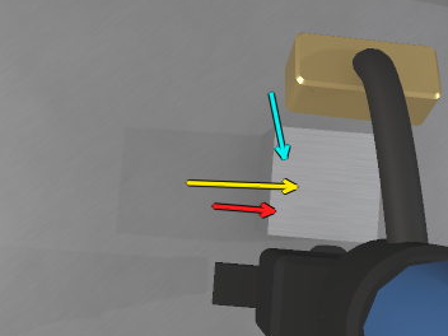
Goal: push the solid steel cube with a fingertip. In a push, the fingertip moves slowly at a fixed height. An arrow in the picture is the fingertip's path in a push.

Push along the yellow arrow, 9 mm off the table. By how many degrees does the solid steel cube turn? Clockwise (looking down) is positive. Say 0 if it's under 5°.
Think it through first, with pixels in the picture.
The push goes from (188, 182) to (294, 186).
In the picture, it goes mostly right.
The center of mass is at (314, 185). Projected to the push's height, it's at (307, 186).
The push's line passes through the center of mass.
Pushing right, through the center of mass, slides it with almost no turn.
Answer: 0
